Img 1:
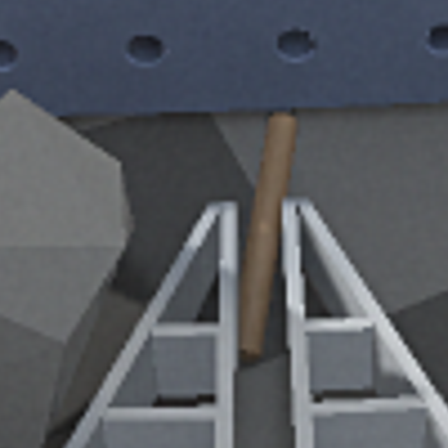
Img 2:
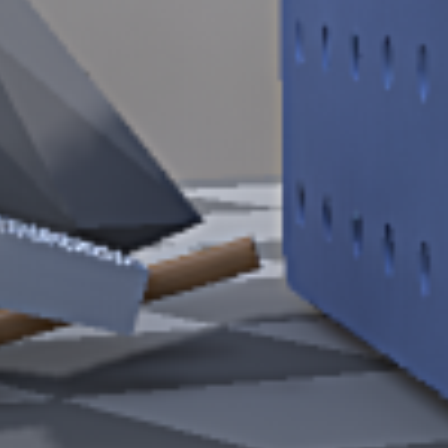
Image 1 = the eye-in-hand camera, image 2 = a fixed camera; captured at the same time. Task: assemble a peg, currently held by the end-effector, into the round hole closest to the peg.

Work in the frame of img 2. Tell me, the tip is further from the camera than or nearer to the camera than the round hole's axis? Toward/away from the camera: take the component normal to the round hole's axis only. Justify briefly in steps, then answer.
Img 2: tip at (256, 252), round hole at (388, 250)
Img 1: tip at (283, 121), round hole at (295, 46)
Let g be the gap along the axis, d the offset away from img 2's camera, and s the offset downward in img 2
s ≈ -0.1 mm
In img 2 it looks 16.0 mm out along the axis: 0.98 g + 0.18 d = 16.0
In img 1 it looks -2.4 mm across the axis (right is positive): -1.0 d + 0.06 s = -2.4
Solving: g = 15.9 mm, d = 2.4 mm
Answer: Further

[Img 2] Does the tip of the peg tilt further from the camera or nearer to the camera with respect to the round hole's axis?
Nearer

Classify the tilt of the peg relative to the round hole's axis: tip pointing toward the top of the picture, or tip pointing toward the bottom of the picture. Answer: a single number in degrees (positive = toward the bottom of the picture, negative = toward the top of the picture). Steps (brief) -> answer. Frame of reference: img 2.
Tip at (256, 252)
30 mm back along its center line: (21, 321)
If it were straight, that would be at (9, 257)
The difference has a component of 64.3 px toward the bottom of the picture
At about 8.26 px/mm, that's 64.3 / 8.26 = 7.8 mm
Its rear end leans asin(7.8 / 30) = 15° that way, so its tip points toward the top of the picture
Answer: -15
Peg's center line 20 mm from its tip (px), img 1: (261, 253)
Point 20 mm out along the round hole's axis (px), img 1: (302, 141)
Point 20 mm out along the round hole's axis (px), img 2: (224, 253)
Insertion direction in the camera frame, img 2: [1.00, -0.02, 0.09]
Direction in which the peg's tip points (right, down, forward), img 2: [0.95, -0.29, -0.12]
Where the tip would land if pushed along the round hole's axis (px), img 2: (385, 249)
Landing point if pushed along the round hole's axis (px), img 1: (279, 47)
